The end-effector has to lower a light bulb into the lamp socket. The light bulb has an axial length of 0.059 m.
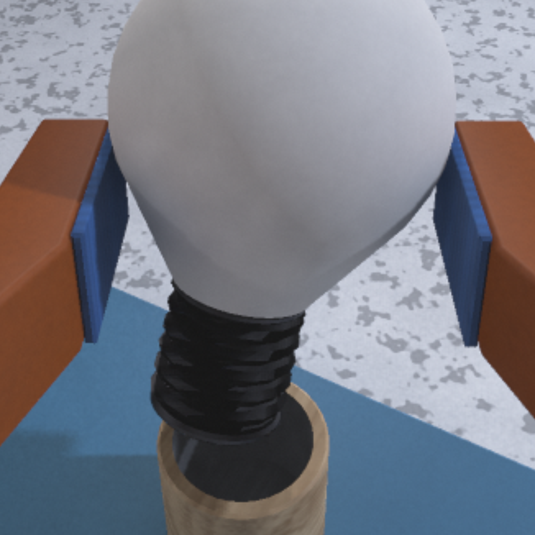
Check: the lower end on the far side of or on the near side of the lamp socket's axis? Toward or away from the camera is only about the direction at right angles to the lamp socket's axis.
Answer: far side

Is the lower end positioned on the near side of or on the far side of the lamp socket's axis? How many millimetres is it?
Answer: 2 mm to the far side

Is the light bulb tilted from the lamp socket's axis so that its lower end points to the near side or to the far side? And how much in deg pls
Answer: 21° to the near side

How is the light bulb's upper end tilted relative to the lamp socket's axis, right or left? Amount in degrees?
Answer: 14° right

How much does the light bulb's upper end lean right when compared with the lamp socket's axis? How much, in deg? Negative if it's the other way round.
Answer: 14
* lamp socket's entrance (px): (243, 437)
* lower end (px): (214, 407)
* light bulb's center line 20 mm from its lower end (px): (246, 260)
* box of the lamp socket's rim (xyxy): [172, 380, 313, 501]
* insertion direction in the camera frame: [0.01, 0.80, 0.60]
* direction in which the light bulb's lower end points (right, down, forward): [-0.20, 0.95, 0.26]
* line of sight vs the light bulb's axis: 58°
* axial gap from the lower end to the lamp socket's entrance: 3 mm
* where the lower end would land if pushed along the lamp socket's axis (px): (215, 423)
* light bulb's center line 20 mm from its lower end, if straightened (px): (207, 294)
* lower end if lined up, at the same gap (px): (242, 420)
